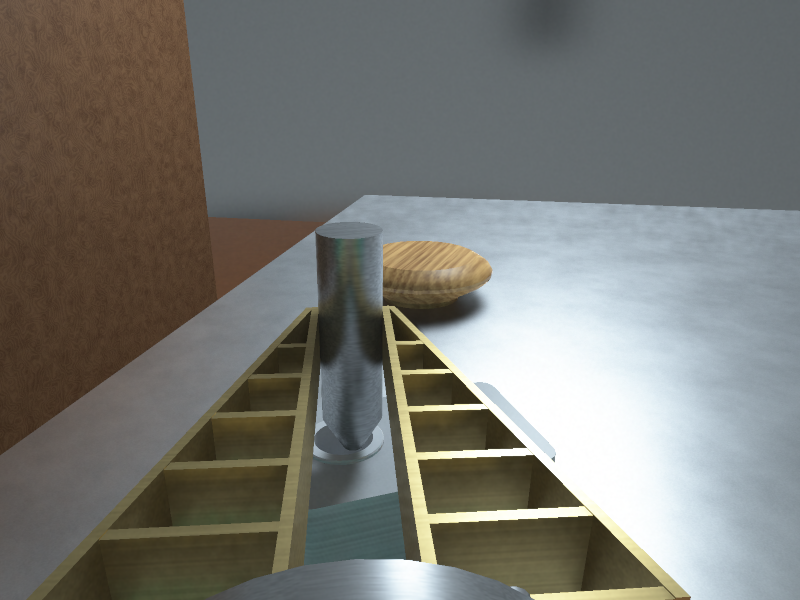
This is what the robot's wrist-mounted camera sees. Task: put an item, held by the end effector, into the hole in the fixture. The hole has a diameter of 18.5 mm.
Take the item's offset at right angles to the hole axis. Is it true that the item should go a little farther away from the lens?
Yes

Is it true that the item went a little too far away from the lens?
No

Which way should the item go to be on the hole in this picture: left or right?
left

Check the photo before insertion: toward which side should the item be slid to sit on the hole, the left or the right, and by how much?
The left, 3 mm

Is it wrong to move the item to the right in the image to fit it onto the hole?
Yes
